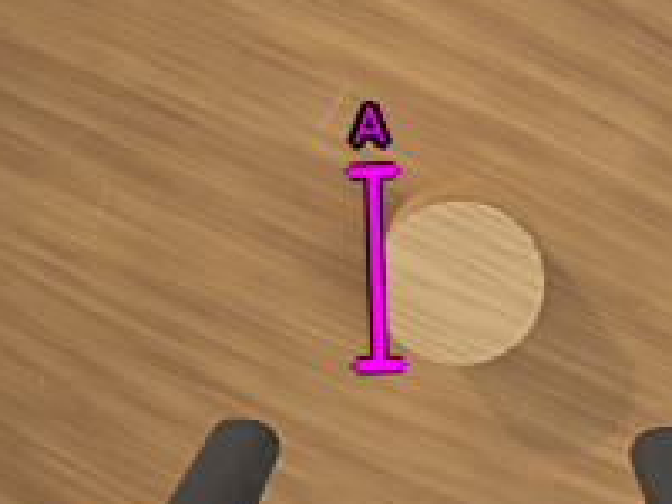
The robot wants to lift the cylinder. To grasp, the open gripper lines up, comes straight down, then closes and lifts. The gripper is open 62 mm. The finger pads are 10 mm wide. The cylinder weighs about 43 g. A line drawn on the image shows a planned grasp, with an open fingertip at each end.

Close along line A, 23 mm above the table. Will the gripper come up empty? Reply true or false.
true
